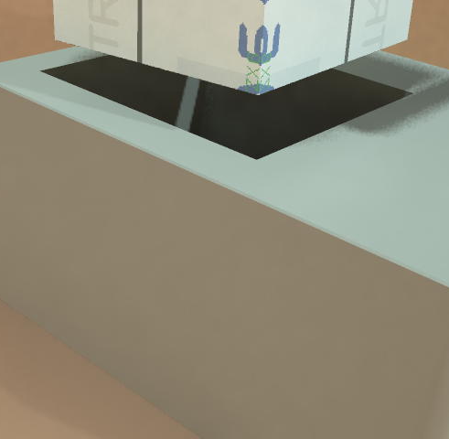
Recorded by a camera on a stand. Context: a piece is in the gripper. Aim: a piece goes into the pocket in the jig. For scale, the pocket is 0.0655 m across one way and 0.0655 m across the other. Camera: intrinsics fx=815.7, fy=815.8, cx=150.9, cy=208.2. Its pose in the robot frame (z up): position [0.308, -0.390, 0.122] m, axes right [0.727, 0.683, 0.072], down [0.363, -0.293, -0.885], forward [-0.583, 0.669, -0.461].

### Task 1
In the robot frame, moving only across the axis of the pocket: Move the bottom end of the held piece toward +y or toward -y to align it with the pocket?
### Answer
+y
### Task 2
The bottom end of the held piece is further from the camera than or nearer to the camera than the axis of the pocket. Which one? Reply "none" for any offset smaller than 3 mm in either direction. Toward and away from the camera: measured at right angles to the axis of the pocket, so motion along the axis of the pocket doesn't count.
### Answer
none
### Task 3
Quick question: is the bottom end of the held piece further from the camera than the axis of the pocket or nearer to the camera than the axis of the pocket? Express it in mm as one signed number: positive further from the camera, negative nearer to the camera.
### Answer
-0.7
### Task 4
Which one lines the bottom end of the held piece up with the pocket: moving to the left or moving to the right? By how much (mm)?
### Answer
Right, 0.5 mm
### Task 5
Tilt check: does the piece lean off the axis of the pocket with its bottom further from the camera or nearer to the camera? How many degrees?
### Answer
Nearer, 1°
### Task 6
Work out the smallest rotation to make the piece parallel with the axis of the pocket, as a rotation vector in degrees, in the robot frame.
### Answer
[-1, 4, 0]
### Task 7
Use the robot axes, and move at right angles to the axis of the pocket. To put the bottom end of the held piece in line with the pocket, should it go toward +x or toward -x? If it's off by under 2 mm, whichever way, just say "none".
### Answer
none
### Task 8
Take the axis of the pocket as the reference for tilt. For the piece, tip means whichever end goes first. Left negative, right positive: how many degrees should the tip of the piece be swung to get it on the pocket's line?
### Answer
-4°
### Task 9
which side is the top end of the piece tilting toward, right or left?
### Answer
left
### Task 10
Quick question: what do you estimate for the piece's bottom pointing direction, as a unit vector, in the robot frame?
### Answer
[0.06, 0.02, -1.00]
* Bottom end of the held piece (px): (232, 40)
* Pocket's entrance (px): (229, 82)
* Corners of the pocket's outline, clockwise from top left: (39, 70), (211, 31), (413, 93), (256, 159)
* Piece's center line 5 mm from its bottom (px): (233, 19)
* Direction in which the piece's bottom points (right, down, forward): [-0.01, 0.90, 0.44]
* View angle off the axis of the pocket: 72°
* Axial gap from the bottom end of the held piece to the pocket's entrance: 10.7 mm
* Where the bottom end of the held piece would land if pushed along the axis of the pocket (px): (227, 82)
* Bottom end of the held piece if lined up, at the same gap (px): (234, 39)
